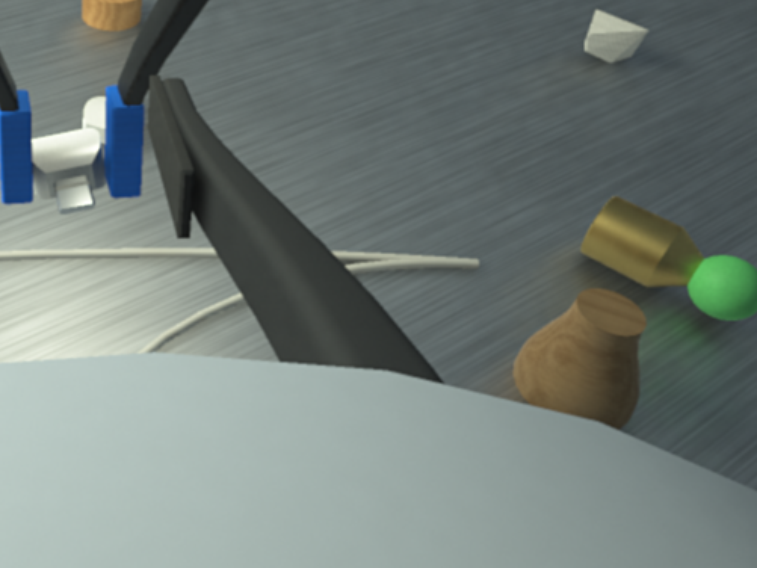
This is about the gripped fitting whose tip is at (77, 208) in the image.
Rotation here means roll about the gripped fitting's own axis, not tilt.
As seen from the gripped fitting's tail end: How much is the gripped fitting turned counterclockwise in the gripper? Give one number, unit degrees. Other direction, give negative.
-10
